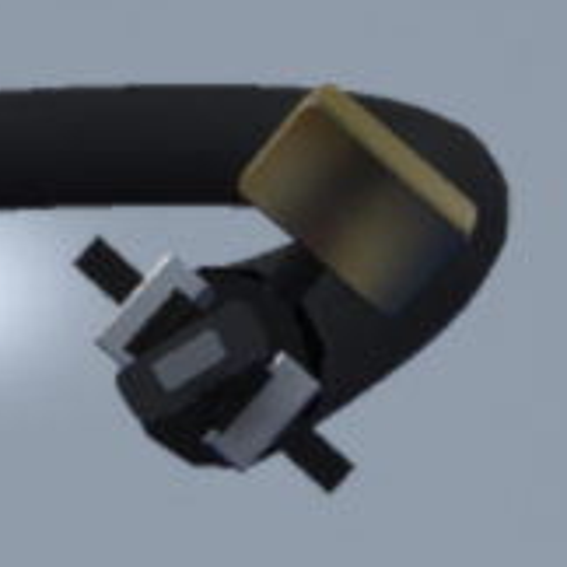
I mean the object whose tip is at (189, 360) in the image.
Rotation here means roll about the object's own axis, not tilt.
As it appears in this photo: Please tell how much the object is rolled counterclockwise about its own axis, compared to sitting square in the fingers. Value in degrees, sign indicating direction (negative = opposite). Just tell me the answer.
-17
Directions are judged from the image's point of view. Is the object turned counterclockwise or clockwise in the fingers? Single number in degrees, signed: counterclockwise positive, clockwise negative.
-17
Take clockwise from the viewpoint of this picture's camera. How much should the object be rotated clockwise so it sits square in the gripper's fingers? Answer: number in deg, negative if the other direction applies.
-17
